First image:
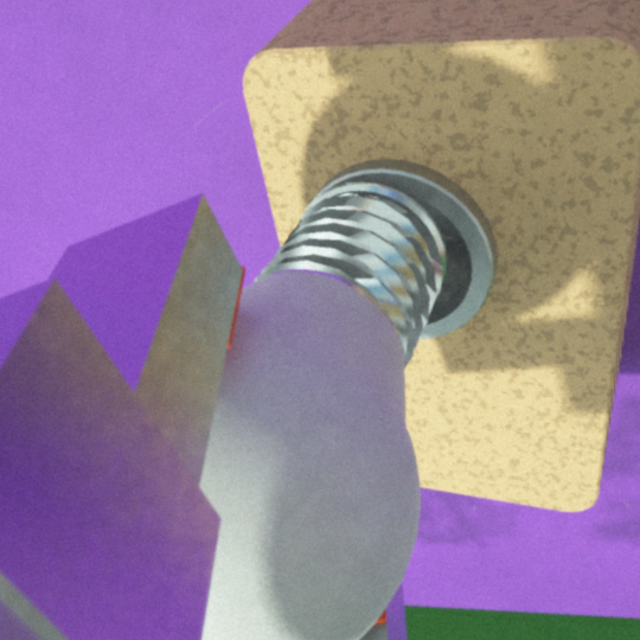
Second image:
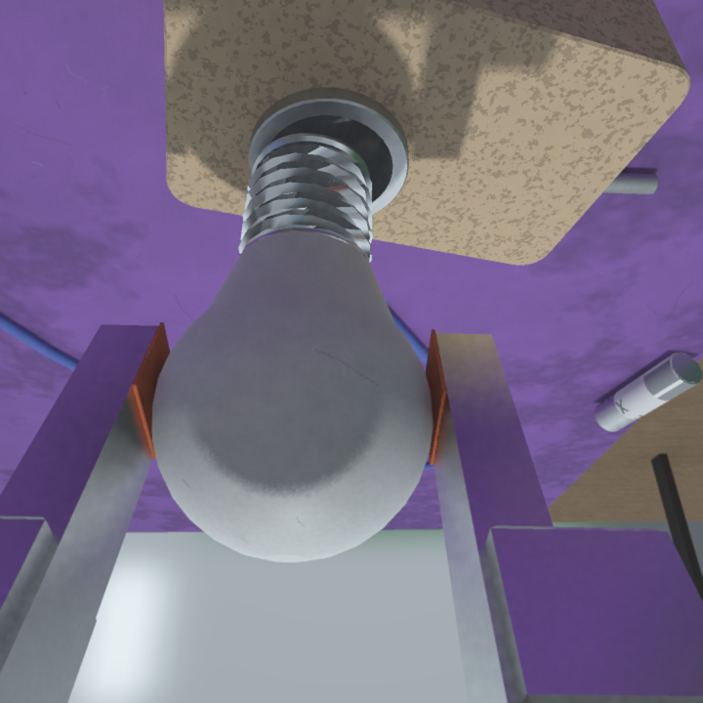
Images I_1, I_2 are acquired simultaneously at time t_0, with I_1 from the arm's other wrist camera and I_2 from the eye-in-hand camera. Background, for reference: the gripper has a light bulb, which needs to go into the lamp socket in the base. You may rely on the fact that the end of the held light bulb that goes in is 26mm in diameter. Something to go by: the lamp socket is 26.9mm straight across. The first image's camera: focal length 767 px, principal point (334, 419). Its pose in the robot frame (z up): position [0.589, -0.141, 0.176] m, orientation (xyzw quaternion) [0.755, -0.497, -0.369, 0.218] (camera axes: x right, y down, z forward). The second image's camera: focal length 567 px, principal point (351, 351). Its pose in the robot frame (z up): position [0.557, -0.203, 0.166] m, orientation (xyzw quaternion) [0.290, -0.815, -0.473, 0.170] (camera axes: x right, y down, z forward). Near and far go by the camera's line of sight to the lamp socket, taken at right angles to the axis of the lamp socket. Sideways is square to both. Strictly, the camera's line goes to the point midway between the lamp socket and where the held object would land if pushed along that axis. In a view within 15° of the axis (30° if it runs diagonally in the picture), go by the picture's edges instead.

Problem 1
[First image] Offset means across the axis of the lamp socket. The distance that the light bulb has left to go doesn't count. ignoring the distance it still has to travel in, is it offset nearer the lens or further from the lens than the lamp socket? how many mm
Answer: nearer the lens, 1.5 mm
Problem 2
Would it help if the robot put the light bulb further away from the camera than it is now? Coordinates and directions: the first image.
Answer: Yes
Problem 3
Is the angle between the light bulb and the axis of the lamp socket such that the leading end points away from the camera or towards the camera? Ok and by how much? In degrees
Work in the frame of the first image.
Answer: 1 degree away
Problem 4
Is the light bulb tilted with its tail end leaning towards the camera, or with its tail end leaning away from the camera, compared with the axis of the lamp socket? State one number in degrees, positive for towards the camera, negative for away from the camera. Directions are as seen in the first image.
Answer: 1
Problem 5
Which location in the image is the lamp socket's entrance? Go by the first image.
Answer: (393, 263)
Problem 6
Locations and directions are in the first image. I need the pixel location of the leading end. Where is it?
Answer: (374, 249)
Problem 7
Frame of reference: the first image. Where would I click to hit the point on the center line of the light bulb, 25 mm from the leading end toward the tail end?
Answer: (320, 343)
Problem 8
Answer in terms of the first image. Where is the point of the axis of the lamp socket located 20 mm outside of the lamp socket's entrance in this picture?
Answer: (354, 338)
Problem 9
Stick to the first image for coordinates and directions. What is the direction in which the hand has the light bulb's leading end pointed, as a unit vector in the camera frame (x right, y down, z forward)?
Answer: [0.35, -0.68, 0.64]
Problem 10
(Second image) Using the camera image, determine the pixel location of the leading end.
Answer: (311, 179)
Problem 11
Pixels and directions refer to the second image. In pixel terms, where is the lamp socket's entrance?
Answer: (329, 169)
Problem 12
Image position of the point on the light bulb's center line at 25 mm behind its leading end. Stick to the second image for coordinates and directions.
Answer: (305, 274)
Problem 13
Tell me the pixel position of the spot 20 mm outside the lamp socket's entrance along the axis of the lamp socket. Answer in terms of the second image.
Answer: (327, 243)
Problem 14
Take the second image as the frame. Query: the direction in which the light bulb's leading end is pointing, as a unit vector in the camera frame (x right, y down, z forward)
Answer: [0.01, -0.87, 0.50]
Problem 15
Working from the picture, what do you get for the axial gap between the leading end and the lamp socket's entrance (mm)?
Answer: 1.2
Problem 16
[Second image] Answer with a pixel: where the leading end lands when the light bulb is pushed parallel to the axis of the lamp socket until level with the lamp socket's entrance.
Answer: (311, 175)
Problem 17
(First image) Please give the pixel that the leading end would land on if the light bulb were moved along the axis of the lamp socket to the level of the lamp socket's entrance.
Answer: (376, 245)
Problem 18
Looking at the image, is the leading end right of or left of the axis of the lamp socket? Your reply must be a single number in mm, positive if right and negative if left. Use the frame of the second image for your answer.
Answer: -3.6
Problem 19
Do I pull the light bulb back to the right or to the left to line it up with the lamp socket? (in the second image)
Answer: right
